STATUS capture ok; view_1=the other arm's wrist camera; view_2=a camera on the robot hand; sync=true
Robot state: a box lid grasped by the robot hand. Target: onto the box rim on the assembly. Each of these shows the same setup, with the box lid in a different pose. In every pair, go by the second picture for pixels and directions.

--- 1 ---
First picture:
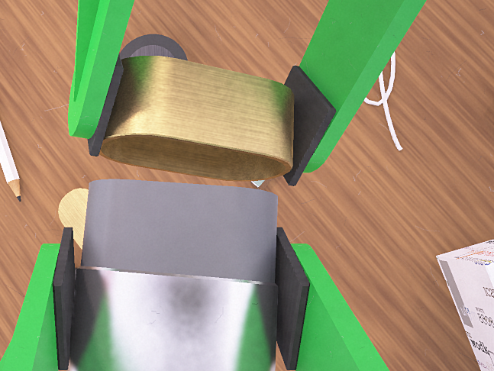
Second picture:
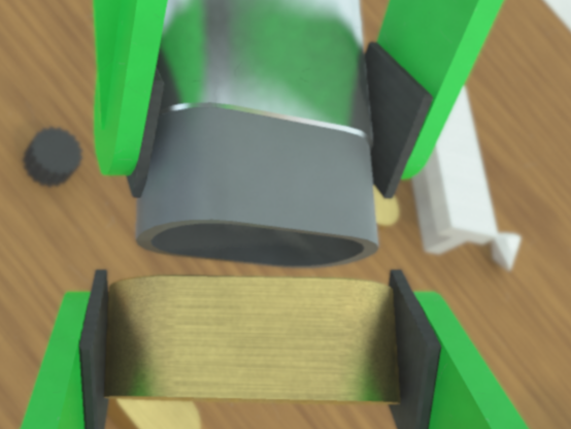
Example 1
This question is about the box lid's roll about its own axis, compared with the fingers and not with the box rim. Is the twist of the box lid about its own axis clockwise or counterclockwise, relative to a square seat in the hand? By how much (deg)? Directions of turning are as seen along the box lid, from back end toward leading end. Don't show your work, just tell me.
0°
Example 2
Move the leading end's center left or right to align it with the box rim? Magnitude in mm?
2.2 mm right
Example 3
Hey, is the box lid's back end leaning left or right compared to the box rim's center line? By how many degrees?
1° left

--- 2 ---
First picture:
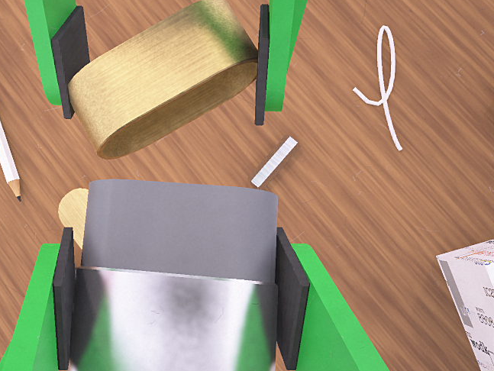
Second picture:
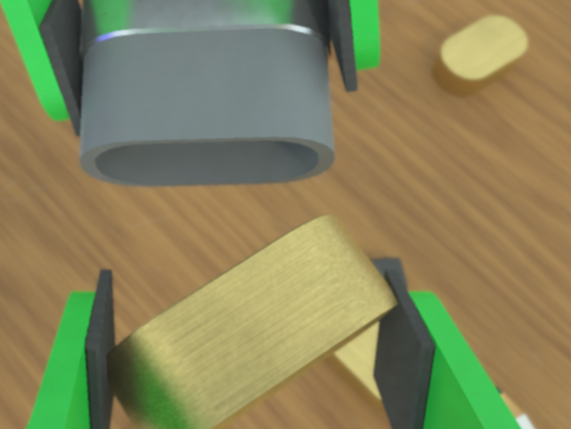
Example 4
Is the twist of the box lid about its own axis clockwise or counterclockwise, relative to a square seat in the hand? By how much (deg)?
1° counterclockwise
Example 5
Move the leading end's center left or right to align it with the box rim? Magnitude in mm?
2.1 mm left
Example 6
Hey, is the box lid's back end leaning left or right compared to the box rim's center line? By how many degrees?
32° right
